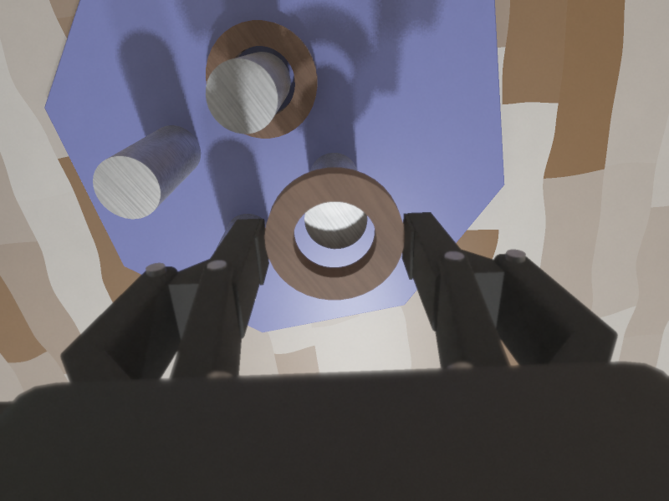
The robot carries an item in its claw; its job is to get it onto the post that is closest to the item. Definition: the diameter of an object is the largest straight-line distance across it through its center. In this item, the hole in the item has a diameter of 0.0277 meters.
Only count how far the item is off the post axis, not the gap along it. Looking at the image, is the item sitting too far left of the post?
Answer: Yes
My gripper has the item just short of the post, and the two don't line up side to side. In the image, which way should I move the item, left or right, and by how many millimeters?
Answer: Right, 1 mm
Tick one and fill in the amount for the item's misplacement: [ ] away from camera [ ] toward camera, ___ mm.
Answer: Away from camera, 1 mm
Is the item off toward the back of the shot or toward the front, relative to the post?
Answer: Toward the back
